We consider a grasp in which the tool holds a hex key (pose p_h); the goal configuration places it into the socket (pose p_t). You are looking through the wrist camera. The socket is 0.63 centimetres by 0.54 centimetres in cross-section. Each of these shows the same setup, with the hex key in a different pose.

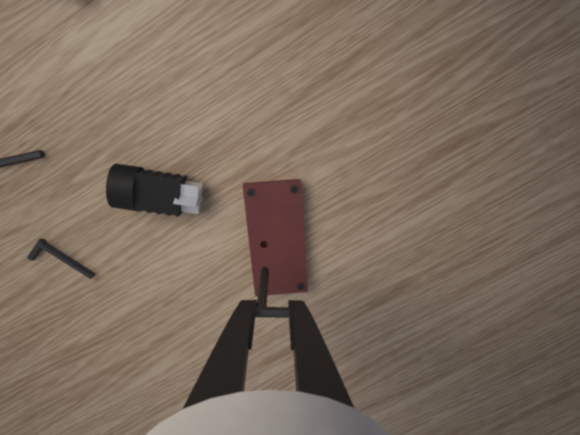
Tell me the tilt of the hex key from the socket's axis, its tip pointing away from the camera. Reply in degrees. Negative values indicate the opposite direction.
-7
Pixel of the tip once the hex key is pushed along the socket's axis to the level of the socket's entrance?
(266, 253)
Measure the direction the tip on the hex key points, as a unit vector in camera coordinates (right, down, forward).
[-0.03, -0.39, 0.92]

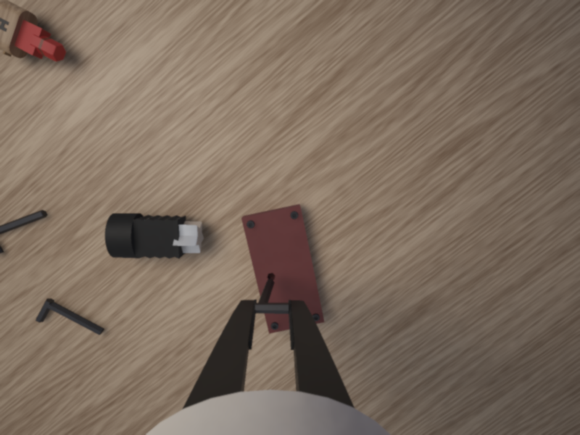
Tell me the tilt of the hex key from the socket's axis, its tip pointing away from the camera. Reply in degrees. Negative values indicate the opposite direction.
1
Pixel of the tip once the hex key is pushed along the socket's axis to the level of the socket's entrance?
(271, 276)
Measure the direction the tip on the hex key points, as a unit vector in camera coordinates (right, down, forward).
[0.05, -0.13, 0.99]

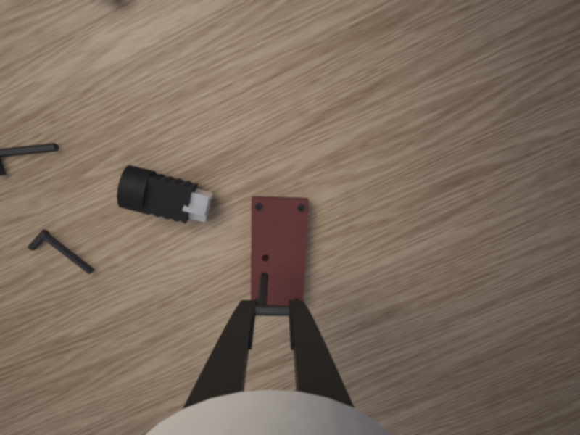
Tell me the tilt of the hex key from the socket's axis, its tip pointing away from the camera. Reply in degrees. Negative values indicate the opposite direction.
0
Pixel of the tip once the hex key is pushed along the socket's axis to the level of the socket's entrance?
(265, 258)
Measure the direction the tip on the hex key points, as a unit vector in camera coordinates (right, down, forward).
[-0.05, -0.28, 0.96]

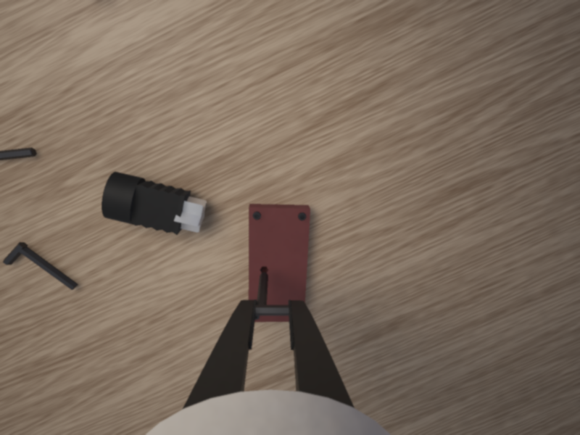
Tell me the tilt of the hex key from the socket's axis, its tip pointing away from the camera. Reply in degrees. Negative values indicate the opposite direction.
0
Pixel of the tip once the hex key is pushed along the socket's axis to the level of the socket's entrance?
(264, 267)
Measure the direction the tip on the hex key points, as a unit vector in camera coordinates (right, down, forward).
[-0.05, -0.28, 0.96]

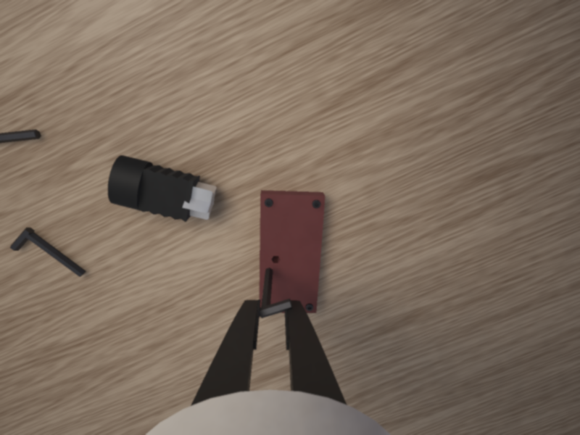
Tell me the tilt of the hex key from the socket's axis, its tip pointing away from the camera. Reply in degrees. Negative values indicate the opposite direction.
-3
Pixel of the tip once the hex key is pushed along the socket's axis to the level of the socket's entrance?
(269, 267)
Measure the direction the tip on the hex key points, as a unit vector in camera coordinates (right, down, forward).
[-0.02, -0.37, 0.93]

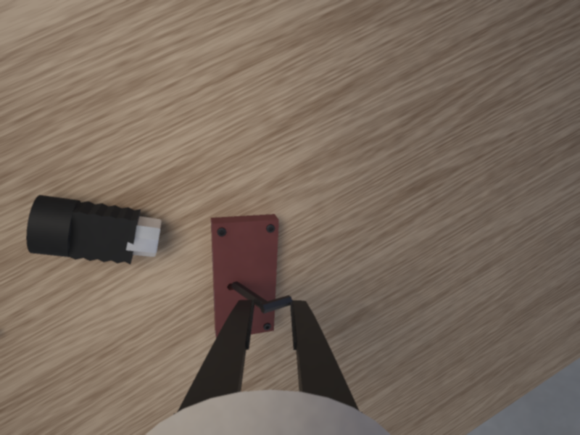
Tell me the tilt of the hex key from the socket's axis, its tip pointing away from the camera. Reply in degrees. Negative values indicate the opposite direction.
10
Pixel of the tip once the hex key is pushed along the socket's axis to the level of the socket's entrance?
(234, 284)
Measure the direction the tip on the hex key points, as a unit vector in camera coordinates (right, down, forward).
[-0.55, -0.11, 0.83]

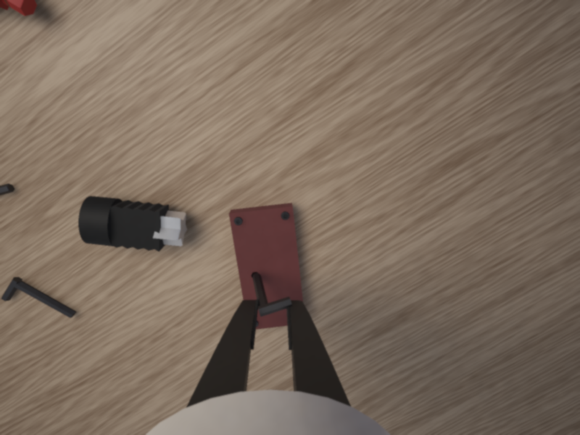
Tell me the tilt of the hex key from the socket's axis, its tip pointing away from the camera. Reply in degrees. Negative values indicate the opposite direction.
2
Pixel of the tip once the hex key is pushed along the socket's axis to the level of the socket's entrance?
(257, 273)
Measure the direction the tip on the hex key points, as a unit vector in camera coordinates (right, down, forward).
[-0.20, -0.26, 0.94]

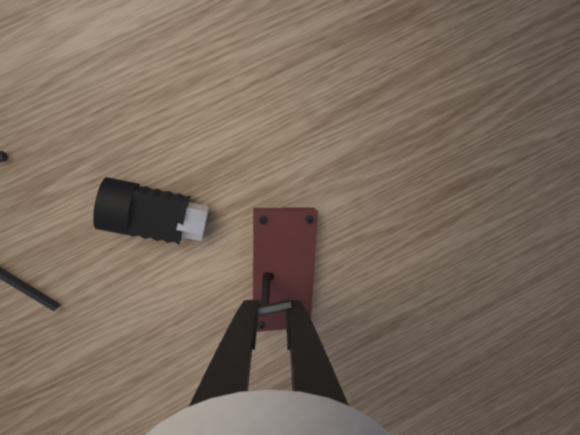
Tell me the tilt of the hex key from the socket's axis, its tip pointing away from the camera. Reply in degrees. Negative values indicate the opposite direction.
2
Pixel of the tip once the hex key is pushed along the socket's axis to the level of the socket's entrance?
(266, 274)
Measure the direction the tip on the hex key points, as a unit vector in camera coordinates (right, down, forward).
[-0.05, -0.28, 0.96]
